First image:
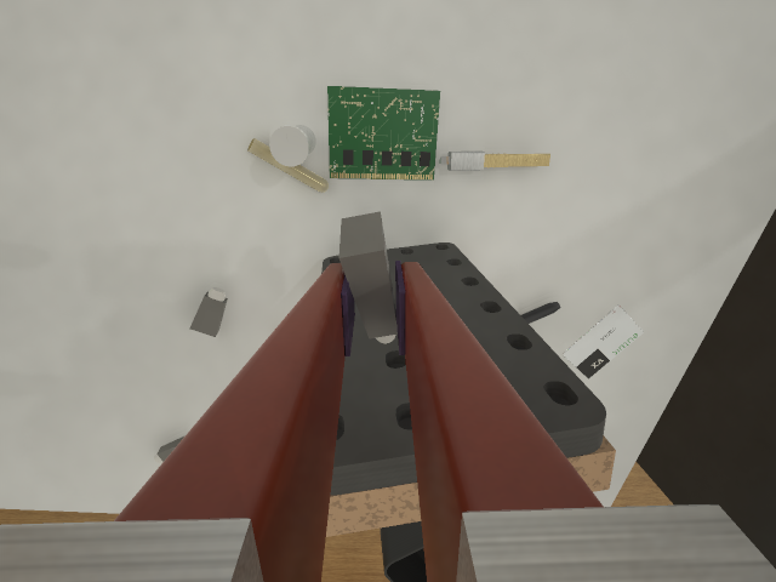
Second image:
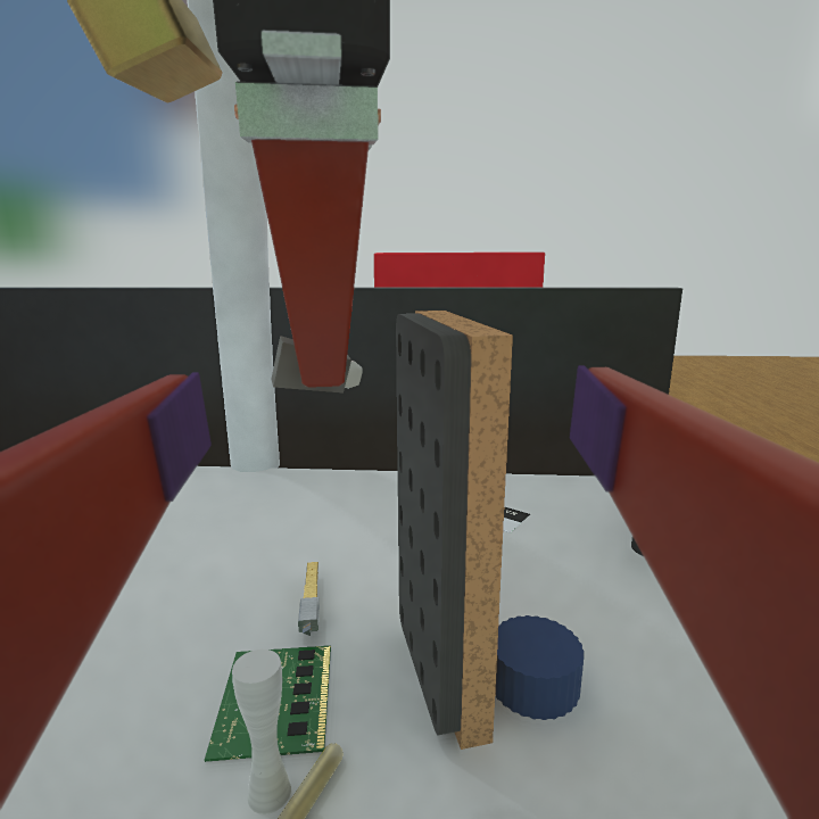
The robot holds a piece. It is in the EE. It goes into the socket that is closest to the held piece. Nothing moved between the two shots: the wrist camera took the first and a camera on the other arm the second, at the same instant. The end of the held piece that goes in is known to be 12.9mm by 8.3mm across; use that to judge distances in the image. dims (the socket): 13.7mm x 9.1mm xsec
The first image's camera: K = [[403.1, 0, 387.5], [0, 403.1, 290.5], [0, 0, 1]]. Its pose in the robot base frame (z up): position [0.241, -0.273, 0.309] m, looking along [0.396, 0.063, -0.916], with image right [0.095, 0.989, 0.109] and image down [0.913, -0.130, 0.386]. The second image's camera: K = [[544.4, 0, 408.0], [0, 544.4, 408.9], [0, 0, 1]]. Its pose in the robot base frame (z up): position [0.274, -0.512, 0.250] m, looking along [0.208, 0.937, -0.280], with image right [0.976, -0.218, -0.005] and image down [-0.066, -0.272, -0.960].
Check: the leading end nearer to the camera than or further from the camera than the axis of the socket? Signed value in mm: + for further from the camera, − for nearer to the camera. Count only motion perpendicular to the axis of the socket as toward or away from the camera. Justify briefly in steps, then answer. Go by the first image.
The first image: leading end at (386, 333), socket at (409, 415)
The second image: leading end at (359, 376), socket at (422, 363)
Let g be the gap along the axis, d the offset away from the first image's camera, and s the offset to the right in the first image
s ≈ -4.9 mm
In the first image it looks 25.8 mm out along the axis: 0.76 g + 0.65 d + 0.01 s = 25.8
In the second image it looks 4.6 mm across the axis (down is positive): 0.96 d - 0.27 s = 4.6
Solving: g = 31.1 mm, d = 3.4 mm
Answer: +3.4
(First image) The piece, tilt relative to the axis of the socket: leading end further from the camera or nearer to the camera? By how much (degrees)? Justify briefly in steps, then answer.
If it were straight, the piece would be seen about 61° from end-on
It's seen about 46° from end-on
Its tail end leans 61 - 46 = 15° nearer to the camera, so its leading end points further from the camera
Answer: Further, 15°
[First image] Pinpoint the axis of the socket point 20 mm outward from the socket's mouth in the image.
(404, 367)
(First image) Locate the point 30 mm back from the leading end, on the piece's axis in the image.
(367, 257)
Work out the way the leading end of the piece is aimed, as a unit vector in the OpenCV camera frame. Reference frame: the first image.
[0.17, 0.77, 0.62]
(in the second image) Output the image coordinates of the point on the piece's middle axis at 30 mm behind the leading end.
(294, 364)
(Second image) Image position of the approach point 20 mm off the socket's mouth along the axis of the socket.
(381, 365)
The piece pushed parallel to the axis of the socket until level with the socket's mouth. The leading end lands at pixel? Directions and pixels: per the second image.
(425, 372)
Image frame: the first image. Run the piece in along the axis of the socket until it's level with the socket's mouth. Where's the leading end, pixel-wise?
(394, 410)
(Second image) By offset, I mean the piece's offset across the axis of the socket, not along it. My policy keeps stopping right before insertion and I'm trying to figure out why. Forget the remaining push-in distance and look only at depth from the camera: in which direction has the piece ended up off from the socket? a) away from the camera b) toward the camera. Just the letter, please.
b
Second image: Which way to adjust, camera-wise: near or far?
Far.
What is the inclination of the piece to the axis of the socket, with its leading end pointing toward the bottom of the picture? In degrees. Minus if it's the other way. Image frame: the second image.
+13
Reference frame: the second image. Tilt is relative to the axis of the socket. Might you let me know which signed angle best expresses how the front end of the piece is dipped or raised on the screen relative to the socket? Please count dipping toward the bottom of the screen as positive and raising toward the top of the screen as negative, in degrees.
+13°
